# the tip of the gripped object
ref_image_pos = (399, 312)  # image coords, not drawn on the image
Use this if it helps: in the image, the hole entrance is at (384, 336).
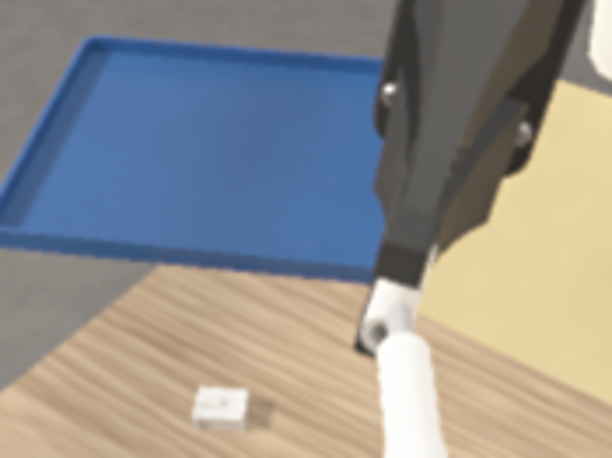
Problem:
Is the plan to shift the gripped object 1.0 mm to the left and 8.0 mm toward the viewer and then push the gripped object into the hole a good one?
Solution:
Not yet. That move goes the wrong way. Tilt the gripped object's rear end 13.7° to the left and 6.5° away from the viewer, pivoting on its tip. Shift the gripped object 1.0 mm to the left and 8.0 mm away from the viewer. Then slide it straight in.
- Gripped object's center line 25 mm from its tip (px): (412, 425)
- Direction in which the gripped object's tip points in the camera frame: [-0.05, -0.62, 0.78]
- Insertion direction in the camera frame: [0.21, -0.64, 0.74]
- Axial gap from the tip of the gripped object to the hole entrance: 3.8 mm
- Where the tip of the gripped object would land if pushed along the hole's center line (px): (404, 296)
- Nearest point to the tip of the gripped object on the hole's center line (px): (378, 352)
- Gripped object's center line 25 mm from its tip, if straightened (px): (359, 430)
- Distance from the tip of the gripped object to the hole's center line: 8.0 mm
